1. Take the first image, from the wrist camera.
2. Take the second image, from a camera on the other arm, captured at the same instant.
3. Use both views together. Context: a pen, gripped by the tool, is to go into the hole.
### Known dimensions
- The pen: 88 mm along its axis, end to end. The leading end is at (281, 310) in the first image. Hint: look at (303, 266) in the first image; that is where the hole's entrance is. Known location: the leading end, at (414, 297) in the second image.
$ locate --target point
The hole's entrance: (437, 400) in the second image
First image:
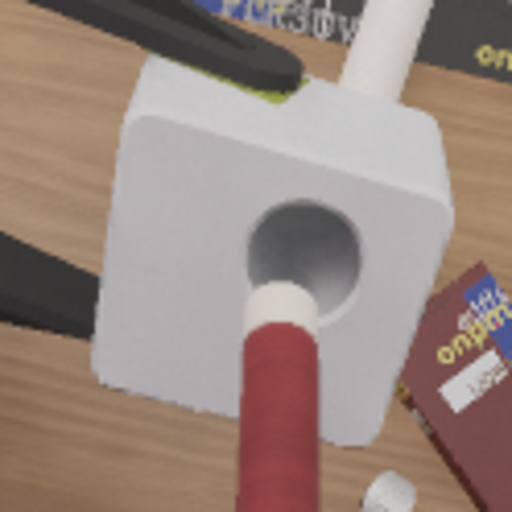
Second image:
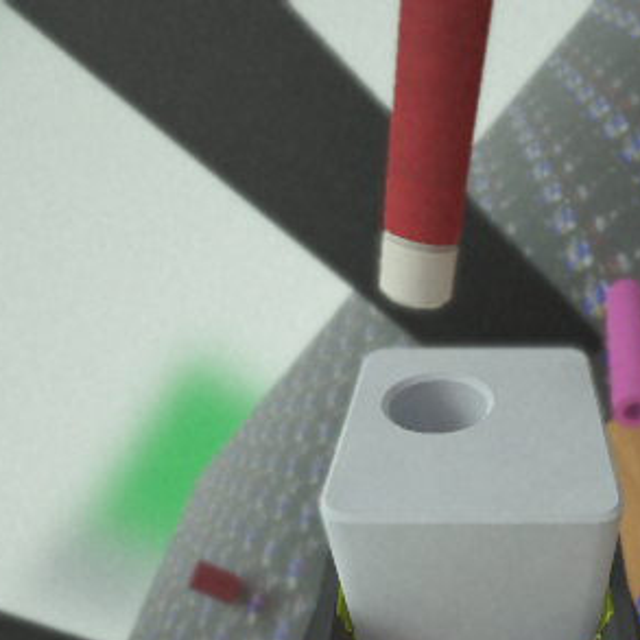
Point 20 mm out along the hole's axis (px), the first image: (300, 329)
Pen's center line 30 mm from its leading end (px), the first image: (278, 469)
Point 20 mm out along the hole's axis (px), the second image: (429, 286)
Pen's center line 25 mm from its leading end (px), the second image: (437, 87)
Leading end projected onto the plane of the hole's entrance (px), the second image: (425, 411)
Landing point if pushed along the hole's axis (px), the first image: (285, 248)
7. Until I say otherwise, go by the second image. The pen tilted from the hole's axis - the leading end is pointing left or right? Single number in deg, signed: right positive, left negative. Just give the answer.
-12
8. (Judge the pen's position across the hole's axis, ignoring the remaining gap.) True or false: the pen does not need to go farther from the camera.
False
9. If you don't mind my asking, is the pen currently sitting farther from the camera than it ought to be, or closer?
closer
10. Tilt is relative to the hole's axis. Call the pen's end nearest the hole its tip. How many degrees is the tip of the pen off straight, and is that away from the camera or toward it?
3°, toward the camera
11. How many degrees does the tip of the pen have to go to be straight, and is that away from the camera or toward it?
3°, away from the camera
